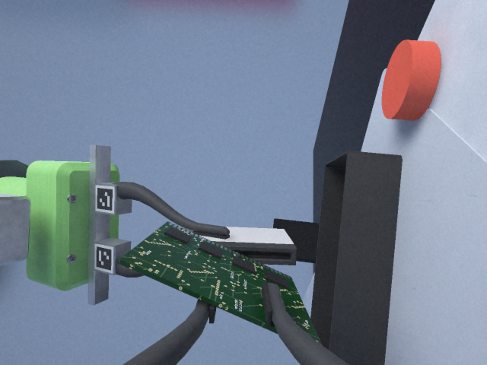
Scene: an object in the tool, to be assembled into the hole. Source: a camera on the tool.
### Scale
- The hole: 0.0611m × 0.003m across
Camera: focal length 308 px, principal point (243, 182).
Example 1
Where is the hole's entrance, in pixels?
(221, 254)
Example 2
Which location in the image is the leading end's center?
(229, 250)
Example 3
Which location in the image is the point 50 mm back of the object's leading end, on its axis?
(222, 301)
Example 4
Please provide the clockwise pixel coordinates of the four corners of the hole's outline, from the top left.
(152, 248), (291, 253), (290, 260), (152, 254)
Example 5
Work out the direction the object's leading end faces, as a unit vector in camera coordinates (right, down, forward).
[-0.01, -0.06, 1.00]
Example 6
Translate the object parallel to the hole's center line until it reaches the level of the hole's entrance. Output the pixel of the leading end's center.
(229, 250)
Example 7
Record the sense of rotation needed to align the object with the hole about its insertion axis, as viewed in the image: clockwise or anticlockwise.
anticlockwise
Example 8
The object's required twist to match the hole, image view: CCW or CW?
CCW
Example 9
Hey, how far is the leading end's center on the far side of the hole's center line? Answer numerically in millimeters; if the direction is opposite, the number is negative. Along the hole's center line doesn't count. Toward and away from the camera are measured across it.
-2
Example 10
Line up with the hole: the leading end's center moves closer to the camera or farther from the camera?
farther
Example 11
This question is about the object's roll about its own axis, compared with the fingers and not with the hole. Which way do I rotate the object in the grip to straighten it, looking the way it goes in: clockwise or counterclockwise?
counterclockwise
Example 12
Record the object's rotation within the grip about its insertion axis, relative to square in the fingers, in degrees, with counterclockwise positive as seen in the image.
-22.3°
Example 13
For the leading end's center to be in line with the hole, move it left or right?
left
